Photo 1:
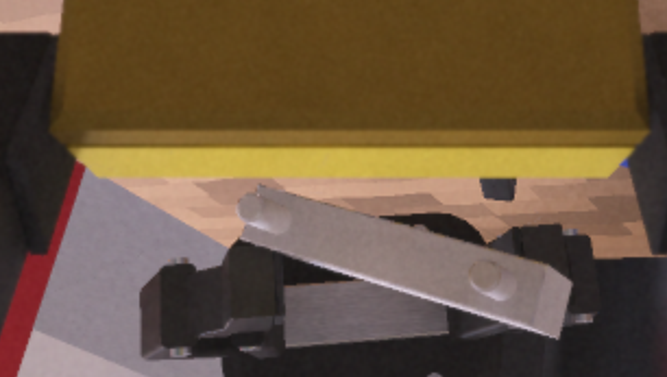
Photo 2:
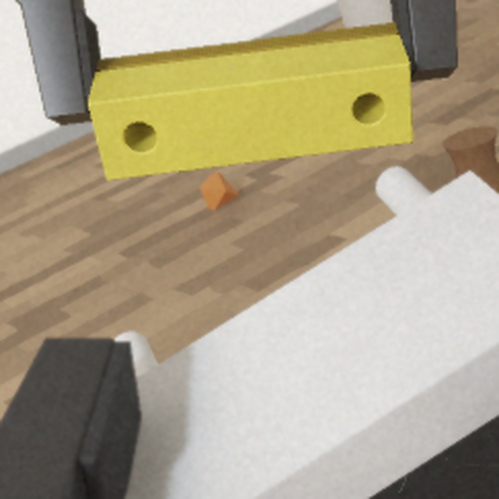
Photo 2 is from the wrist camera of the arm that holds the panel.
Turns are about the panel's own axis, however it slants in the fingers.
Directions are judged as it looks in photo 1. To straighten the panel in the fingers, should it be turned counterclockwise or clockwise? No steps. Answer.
counterclockwise

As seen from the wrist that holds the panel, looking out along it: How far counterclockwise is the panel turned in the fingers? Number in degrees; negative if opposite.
23.2

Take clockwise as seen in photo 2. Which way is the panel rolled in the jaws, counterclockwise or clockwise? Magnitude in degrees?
counterclockwise, 23.2°

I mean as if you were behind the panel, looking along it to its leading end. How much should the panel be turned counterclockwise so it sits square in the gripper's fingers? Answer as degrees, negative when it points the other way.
-23.2
